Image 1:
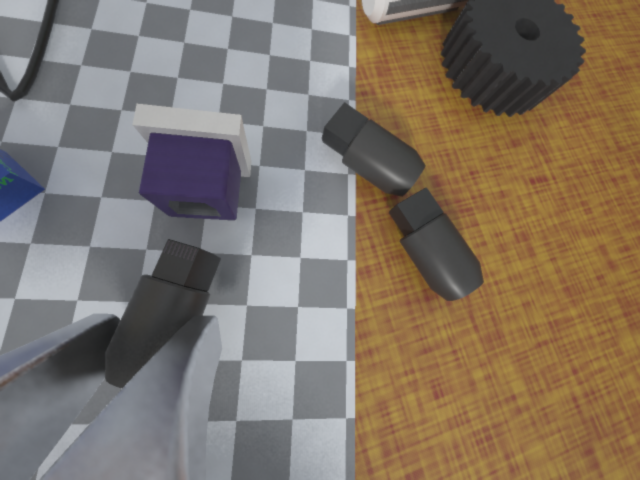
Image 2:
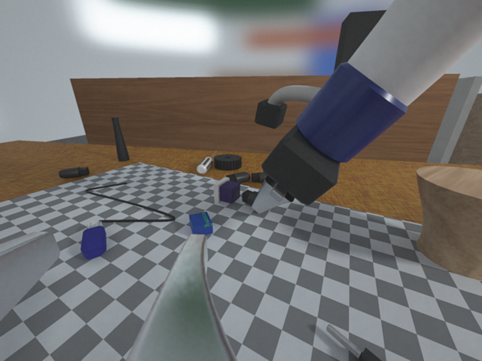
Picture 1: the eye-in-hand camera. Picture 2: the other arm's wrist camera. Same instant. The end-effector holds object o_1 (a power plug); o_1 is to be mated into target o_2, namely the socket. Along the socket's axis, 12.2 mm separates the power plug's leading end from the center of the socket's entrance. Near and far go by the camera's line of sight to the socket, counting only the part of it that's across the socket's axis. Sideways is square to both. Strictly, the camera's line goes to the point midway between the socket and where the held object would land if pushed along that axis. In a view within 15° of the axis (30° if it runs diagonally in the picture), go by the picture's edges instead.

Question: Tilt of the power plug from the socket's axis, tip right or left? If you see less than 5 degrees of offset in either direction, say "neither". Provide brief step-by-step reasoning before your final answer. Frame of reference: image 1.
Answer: Tip at (193, 248)
30 mm back along its center line: (149, 351)
If it were straight, that would be at (179, 355)
The difference has a component of 30.9 px left
At about 4.2 px/mm, that's 30.9 / 4.2 = 7.4 mm
Its tail end leans asin(7.4 / 30) = 14° that way, so its tip points right
=> right
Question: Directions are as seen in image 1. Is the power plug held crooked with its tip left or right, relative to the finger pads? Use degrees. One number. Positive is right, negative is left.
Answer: 15
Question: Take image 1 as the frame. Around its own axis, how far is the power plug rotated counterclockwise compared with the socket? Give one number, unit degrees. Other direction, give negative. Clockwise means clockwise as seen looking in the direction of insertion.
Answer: 8
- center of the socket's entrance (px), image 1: (193, 208)
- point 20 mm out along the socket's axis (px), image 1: (184, 273)
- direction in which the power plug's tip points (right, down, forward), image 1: [0.28, -0.93, 0.25]
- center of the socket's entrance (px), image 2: (236, 193)
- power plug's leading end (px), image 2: (245, 195)
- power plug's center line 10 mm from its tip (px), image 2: (251, 197)
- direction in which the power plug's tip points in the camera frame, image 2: [-0.74, -0.26, 0.62]
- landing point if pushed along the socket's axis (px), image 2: (236, 192)
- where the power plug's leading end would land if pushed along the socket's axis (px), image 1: (198, 209)
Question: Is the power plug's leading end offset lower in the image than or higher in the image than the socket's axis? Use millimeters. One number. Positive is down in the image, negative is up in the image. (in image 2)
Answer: -0.6
